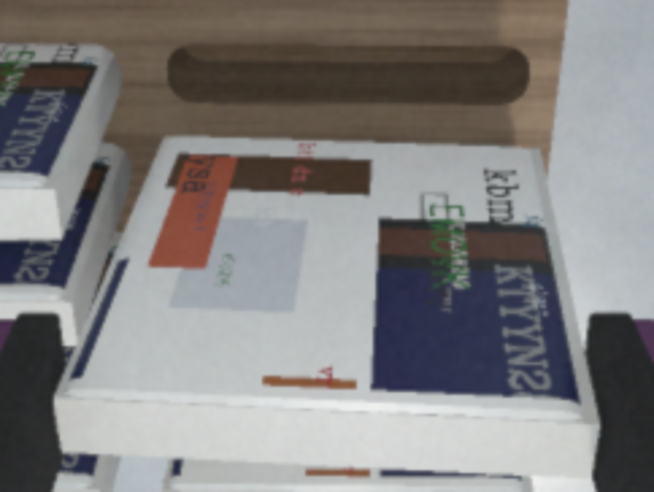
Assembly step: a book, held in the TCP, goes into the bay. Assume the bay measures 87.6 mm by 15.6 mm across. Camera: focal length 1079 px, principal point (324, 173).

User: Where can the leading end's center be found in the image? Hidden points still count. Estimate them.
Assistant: (347, 164)
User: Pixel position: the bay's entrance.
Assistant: (348, 75)
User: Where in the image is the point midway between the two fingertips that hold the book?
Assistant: (324, 372)
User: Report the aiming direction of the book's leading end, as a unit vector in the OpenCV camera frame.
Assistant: [0.07, -0.49, 0.87]
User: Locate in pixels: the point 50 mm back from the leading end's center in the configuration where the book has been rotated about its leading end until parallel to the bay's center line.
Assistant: (349, 298)
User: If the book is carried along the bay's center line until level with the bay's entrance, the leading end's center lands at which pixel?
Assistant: (347, 114)
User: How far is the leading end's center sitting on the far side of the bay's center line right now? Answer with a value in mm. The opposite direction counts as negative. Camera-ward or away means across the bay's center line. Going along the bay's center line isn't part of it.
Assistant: 10.7
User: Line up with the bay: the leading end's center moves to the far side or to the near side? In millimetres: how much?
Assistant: near side, 10.7 mm
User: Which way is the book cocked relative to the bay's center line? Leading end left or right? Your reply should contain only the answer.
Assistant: right
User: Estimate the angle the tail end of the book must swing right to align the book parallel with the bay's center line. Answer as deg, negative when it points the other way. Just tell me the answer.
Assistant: 3
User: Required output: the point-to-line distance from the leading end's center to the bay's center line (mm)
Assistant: 10.7 mm
